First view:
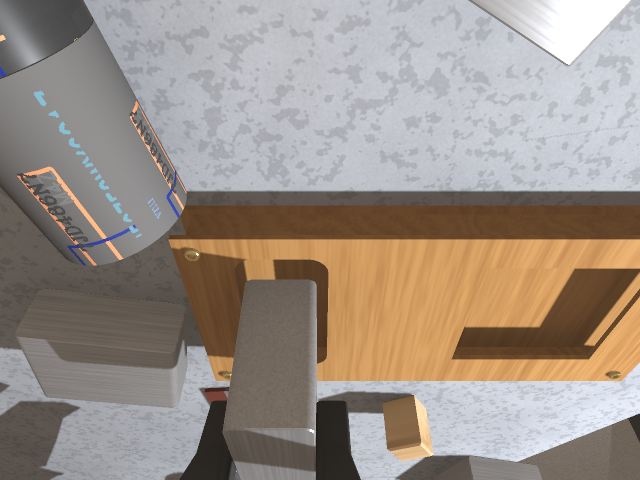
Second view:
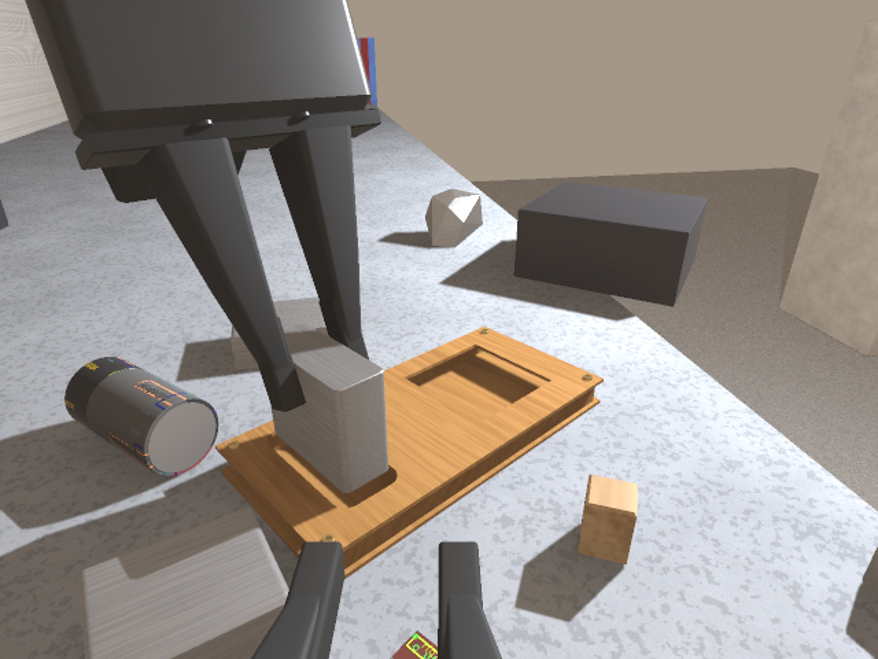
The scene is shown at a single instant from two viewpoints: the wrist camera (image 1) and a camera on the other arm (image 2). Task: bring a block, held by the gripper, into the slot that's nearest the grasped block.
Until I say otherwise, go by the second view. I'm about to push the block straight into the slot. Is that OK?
Yes. It's lined up and straight, so guide it straight in.
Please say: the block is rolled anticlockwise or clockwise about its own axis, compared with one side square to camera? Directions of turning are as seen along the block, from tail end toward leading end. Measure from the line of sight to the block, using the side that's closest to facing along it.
Anticlockwise
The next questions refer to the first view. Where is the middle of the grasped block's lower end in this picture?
[285, 329]
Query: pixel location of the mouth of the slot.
[285, 319]
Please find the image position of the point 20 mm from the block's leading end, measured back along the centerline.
[281, 387]
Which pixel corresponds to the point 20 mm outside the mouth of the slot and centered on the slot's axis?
[282, 375]
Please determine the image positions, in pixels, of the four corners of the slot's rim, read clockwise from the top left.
[231, 259], [328, 259], [326, 364], [253, 364]
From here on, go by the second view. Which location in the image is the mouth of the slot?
[329, 456]
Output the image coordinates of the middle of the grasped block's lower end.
[329, 449]
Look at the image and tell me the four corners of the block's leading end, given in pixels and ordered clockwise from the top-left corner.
[272, 431], [316, 411], [391, 469], [345, 496]
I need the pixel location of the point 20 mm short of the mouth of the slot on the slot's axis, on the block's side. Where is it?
[324, 414]
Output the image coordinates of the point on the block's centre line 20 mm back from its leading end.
[324, 406]
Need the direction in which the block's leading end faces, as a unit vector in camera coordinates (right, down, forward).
[0.00, 0.89, 0.46]
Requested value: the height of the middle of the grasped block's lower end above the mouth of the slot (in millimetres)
4
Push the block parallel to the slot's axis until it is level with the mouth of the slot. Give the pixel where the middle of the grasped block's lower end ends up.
[330, 457]
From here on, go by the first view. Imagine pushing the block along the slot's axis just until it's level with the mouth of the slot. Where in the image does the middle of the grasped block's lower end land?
[285, 320]
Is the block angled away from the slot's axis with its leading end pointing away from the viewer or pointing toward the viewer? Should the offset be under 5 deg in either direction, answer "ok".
ok
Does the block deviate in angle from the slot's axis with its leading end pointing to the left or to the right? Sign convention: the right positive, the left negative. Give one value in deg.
0
